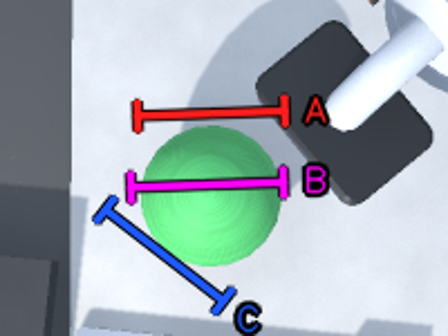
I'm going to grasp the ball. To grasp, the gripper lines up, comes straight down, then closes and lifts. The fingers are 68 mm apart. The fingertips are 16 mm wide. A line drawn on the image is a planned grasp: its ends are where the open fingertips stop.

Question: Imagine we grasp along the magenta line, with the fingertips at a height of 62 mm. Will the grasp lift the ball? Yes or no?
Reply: No
